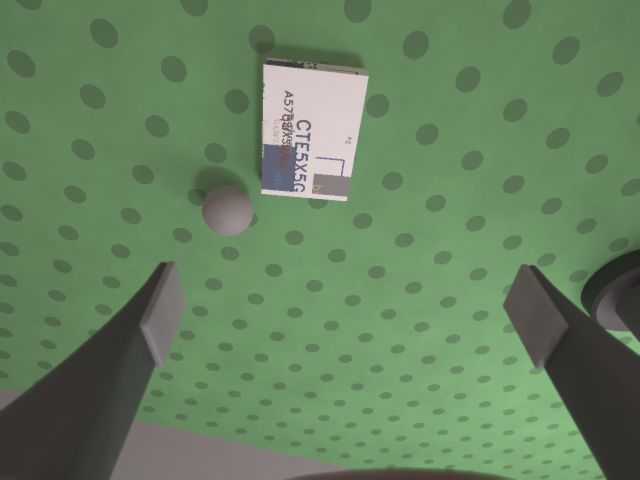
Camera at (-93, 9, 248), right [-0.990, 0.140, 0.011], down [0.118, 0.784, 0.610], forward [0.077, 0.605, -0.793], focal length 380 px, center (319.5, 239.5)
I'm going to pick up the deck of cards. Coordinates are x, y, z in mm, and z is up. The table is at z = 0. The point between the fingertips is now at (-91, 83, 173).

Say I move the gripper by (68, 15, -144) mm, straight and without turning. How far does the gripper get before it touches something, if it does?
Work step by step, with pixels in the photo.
Path of the gripper's tip: (347, 283) to (223, 149)
Height above the table: 173 mm to 29 mm
Nothing is in the way.
Answer: All the way
